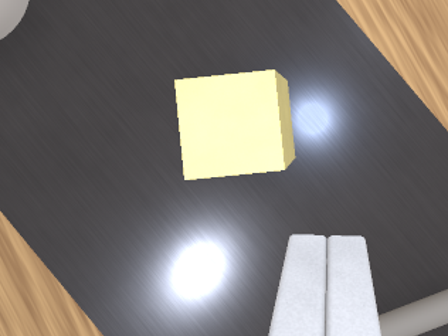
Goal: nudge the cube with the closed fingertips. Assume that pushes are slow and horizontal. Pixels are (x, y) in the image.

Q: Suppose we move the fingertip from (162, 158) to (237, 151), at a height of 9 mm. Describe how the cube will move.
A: It slides, and turns counterclockwise by about 40° (seen from above).

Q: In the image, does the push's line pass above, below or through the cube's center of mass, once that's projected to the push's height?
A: Below it

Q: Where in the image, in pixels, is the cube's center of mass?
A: (242, 123)

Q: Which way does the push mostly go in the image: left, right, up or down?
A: right
